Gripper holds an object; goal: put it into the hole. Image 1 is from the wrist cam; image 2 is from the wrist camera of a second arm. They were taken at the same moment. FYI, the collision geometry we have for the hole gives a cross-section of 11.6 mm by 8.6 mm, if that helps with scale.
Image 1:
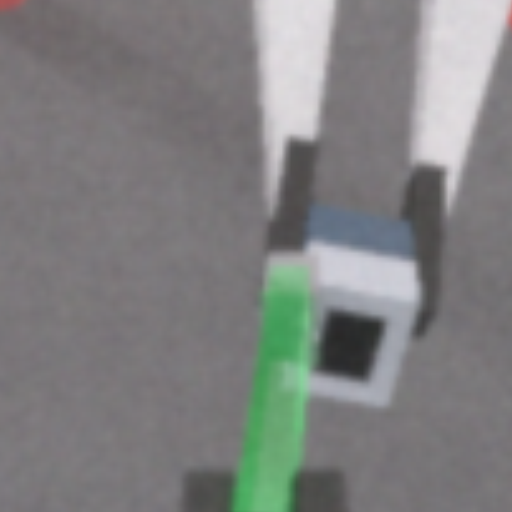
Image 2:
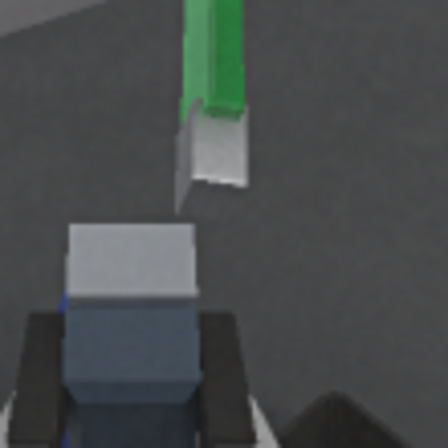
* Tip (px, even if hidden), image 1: (293, 285)
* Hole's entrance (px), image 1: (348, 346)
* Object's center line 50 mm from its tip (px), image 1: (269, 492)
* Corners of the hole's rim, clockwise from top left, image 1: (328, 308), (387, 319), (368, 382), (311, 372)
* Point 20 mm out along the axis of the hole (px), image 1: (350, 436)
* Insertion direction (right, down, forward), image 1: [0.03, -0.41, 0.91]
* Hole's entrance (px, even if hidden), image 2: (131, 266)
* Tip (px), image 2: (210, 200)
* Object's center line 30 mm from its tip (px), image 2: (212, 24)
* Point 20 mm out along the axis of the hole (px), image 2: (131, 153)
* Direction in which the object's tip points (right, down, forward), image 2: [-0.06, 0.78, -0.63]
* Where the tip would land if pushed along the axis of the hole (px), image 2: (211, 219)
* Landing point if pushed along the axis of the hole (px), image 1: (294, 273)
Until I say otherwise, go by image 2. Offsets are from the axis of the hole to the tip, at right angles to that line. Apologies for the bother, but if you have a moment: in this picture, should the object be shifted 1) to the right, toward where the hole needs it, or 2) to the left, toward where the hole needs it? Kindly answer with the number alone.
2
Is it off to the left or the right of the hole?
right
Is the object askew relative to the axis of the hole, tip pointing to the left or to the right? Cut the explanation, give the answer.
Left
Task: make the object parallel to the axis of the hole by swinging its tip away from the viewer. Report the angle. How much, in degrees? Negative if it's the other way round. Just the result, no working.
-7
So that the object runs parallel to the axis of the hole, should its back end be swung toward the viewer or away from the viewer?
Away
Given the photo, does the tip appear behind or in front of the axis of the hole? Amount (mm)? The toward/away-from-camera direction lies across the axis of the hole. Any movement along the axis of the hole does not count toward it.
In front, 10 mm
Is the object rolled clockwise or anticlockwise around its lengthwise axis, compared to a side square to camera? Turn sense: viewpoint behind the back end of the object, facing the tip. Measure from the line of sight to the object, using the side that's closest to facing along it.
Anticlockwise
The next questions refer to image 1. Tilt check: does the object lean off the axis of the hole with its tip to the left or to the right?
Right
